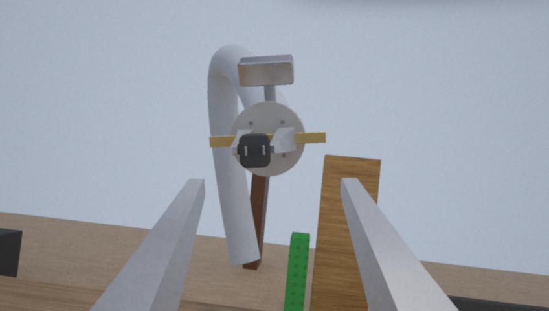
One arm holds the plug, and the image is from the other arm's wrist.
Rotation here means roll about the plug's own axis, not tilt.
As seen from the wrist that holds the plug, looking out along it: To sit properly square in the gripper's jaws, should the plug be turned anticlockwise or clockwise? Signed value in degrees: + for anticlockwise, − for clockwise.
0
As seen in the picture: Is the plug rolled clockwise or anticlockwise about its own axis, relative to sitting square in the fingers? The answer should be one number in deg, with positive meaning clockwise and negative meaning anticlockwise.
0
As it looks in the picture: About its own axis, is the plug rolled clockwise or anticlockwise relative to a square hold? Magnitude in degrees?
0 deg
